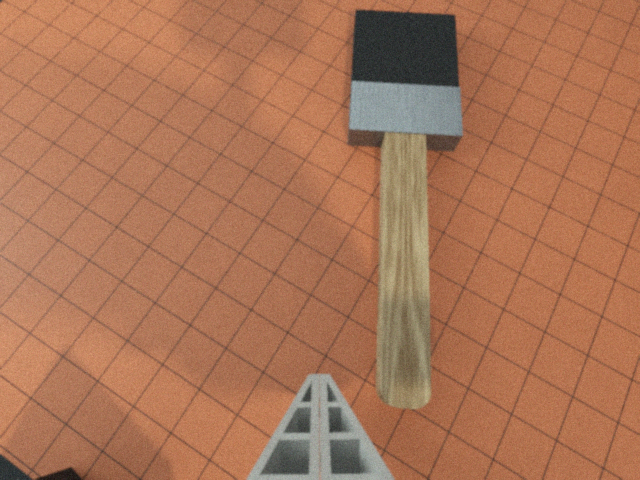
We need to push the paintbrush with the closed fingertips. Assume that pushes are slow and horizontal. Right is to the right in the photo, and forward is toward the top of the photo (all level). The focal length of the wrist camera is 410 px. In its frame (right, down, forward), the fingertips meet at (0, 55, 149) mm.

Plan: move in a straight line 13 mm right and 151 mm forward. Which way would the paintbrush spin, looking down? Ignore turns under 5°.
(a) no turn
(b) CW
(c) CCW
a
